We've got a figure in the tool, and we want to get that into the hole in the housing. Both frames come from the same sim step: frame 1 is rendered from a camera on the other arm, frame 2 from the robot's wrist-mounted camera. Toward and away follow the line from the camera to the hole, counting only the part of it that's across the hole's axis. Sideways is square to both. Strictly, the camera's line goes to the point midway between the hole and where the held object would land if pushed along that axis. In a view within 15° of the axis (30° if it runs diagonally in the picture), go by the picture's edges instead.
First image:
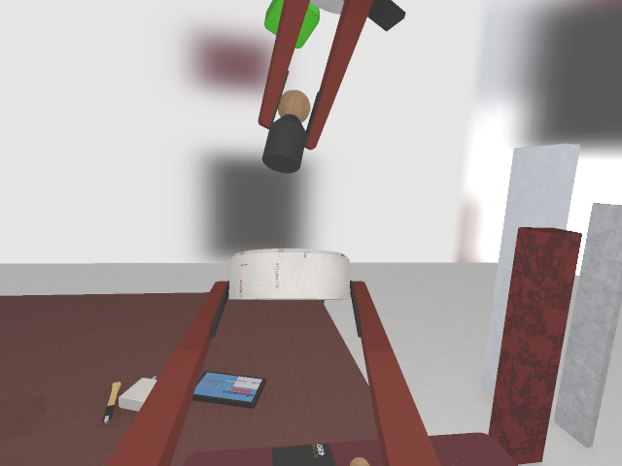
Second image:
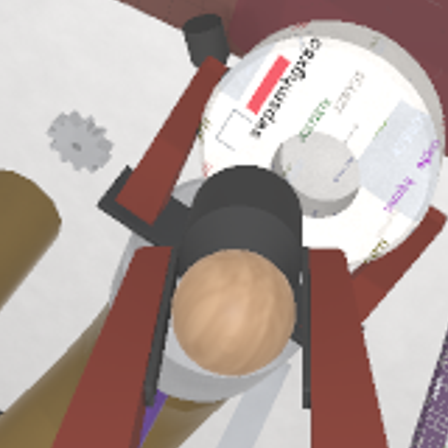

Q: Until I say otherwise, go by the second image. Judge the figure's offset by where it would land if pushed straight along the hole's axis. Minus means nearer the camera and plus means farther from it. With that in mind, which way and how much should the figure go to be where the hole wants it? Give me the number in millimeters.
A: +8.6 mm
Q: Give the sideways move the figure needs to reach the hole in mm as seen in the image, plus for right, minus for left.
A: +8.9 mm
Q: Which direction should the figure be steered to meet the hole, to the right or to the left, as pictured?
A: It should be steered to the right.
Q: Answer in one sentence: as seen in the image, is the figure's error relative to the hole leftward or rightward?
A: Its error is leftward.
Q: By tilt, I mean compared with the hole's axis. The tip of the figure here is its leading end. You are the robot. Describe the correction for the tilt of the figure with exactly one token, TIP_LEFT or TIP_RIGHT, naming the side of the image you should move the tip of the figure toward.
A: TIP_RIGHT
